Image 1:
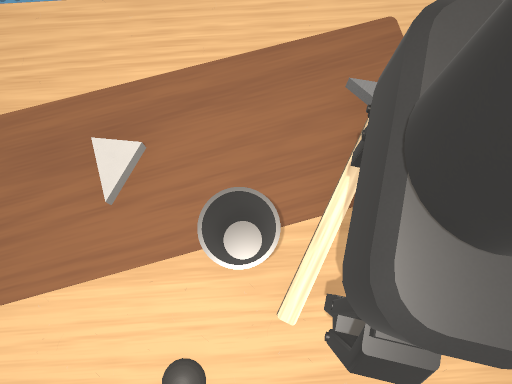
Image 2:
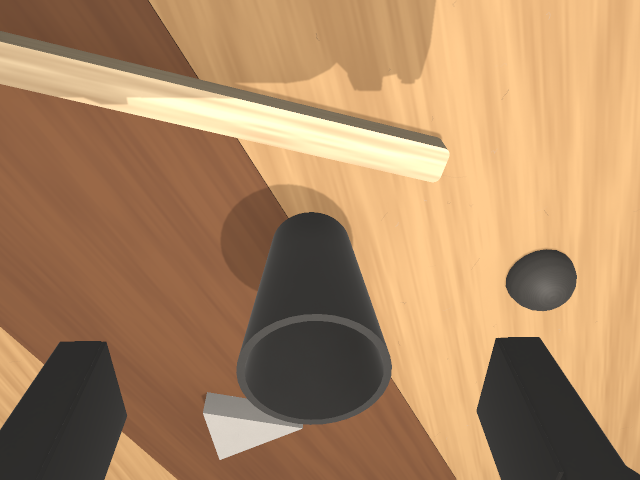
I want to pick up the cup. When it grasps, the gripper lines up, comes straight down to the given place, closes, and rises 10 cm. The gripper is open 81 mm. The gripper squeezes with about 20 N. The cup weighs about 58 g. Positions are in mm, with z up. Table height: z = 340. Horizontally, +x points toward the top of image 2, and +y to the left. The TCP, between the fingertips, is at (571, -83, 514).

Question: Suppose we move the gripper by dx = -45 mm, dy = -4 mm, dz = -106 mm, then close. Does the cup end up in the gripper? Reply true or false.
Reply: false
